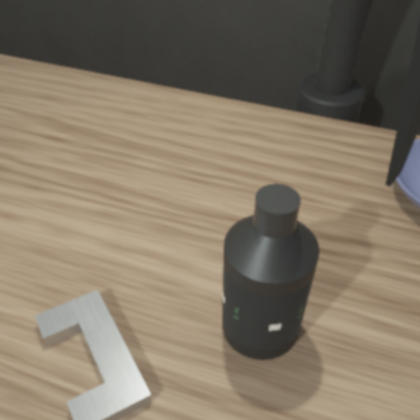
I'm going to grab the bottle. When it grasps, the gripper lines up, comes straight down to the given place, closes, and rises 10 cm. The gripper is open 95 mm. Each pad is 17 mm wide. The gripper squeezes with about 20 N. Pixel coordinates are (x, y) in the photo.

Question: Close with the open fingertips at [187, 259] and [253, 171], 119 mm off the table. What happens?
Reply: The fingers miss it, and close on air.
